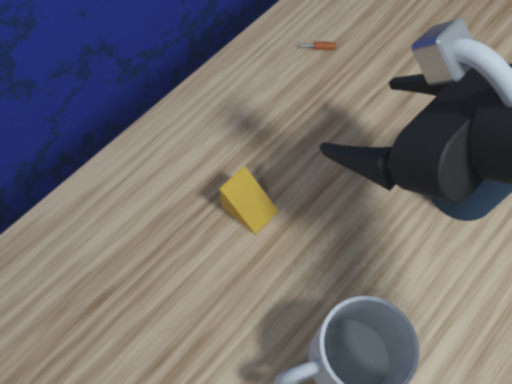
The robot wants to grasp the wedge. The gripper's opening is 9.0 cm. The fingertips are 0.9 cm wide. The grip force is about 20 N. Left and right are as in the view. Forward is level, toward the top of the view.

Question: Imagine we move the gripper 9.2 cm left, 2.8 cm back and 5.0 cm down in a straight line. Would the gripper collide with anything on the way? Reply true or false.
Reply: false
